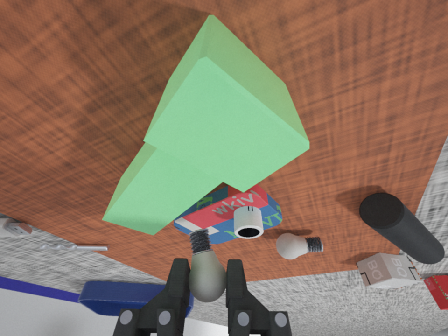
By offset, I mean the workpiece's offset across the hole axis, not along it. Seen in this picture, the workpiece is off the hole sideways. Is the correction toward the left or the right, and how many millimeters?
Toward the right, 29 mm

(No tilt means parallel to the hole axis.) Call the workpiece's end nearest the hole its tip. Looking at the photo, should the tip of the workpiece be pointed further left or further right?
It should be pointed further right.

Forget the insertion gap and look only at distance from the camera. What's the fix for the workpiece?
Move it away from the camera.

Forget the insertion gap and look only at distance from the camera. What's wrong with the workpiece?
Too close to the camera.

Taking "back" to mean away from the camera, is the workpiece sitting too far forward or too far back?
too far forward

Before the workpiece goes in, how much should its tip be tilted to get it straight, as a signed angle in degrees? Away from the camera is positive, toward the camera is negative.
+17°

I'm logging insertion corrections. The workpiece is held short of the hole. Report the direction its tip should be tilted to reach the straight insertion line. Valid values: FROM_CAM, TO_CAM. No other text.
FROM_CAM
